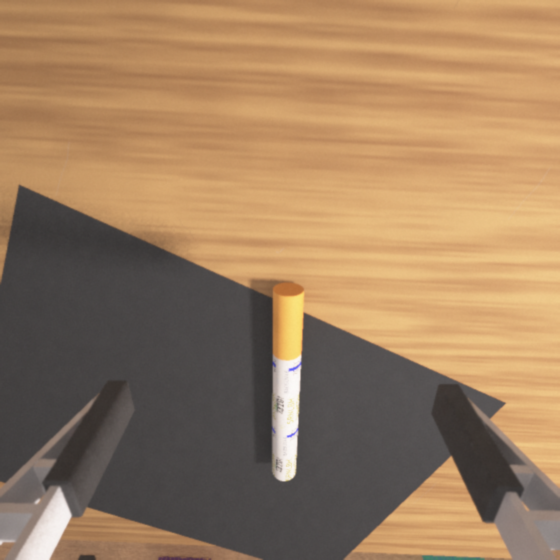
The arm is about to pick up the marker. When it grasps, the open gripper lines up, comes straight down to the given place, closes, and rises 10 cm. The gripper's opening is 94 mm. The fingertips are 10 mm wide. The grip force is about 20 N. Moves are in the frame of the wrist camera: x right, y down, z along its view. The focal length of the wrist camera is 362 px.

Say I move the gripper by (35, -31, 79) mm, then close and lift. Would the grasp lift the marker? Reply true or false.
true
